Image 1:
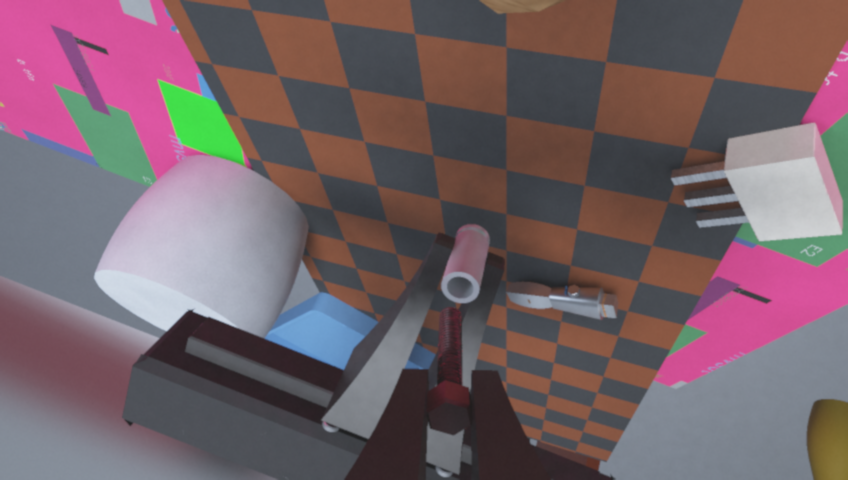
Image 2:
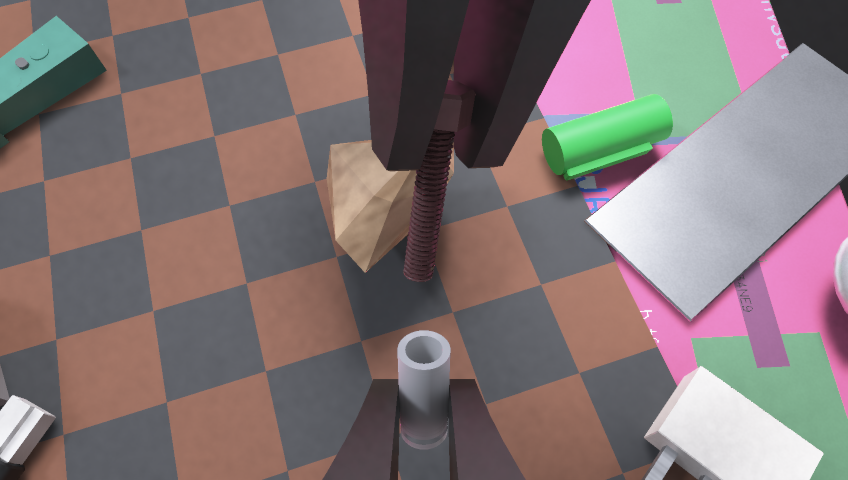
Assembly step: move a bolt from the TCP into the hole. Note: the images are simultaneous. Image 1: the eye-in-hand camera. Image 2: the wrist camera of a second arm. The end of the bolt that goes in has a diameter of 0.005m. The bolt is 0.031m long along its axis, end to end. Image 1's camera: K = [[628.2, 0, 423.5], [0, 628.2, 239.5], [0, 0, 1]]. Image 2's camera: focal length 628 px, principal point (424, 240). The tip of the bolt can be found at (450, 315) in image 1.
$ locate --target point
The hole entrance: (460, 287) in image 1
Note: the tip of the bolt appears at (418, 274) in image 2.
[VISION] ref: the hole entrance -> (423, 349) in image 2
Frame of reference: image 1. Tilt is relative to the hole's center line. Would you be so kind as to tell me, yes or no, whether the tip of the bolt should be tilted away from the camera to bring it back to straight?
No

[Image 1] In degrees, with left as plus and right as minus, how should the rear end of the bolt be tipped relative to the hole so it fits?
+8°

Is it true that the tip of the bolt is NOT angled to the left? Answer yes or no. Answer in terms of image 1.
no

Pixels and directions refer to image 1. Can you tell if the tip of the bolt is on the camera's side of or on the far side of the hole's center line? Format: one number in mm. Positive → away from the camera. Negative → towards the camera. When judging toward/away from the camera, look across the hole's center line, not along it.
-3

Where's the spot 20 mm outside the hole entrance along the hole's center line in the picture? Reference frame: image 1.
(446, 342)

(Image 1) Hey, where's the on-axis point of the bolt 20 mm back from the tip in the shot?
(449, 376)

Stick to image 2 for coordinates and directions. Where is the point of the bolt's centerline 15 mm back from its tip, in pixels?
(429, 192)

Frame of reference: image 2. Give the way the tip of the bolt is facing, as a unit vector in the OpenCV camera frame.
[-0.12, 0.86, 0.50]

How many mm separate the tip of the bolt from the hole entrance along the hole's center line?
15 mm

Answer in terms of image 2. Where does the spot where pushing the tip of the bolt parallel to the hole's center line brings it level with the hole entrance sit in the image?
(418, 337)

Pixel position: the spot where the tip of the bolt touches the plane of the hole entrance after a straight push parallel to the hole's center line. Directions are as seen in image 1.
(460, 277)
